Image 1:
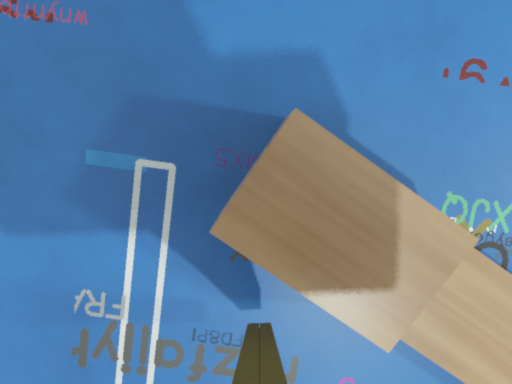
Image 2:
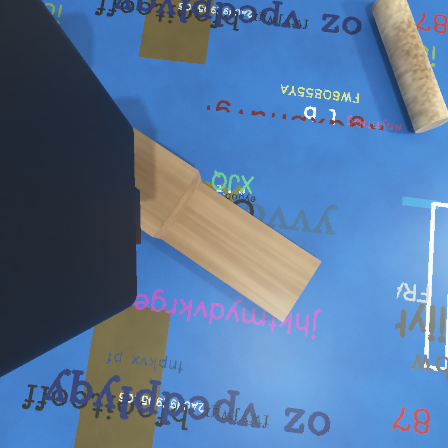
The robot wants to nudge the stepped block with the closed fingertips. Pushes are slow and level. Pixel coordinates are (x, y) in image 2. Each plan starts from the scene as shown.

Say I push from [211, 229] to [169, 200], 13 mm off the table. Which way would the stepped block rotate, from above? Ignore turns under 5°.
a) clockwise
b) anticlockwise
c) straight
c

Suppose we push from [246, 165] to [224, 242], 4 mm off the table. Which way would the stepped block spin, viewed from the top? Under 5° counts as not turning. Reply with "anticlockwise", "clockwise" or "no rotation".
clockwise

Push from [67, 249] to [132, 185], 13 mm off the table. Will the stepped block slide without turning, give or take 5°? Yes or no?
No

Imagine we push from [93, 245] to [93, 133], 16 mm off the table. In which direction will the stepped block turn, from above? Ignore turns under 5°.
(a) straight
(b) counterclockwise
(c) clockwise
c

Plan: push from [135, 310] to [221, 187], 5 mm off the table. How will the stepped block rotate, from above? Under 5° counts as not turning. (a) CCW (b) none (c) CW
a

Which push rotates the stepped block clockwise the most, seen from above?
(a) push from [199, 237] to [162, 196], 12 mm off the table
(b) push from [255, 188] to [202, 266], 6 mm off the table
(b)

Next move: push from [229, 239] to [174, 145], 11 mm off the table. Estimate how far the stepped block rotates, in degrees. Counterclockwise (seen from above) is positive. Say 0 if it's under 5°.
27

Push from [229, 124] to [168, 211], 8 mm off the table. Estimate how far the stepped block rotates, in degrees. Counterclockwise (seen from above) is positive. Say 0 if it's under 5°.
-22
